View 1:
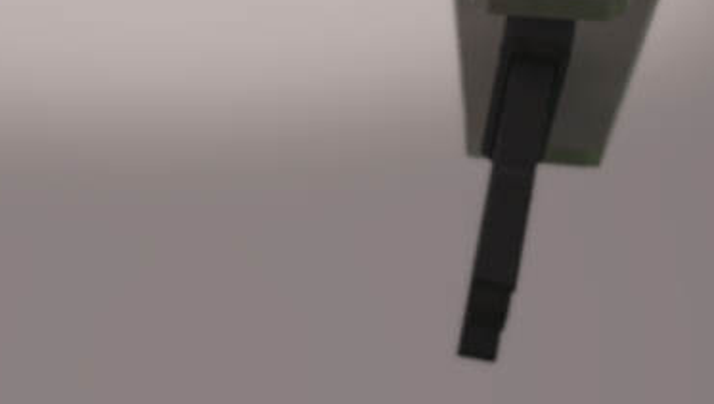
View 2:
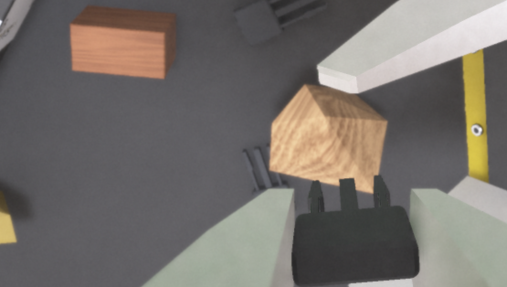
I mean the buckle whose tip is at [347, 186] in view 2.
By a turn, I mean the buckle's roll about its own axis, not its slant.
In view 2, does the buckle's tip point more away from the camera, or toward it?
away
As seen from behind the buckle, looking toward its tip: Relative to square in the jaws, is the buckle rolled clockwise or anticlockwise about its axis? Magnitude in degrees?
anticlockwise, 5°
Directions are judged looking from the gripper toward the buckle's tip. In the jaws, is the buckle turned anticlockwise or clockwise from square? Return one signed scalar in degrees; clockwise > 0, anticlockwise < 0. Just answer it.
-5
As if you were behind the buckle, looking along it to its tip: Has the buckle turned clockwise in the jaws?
no
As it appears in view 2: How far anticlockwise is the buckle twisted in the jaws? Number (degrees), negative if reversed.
+5
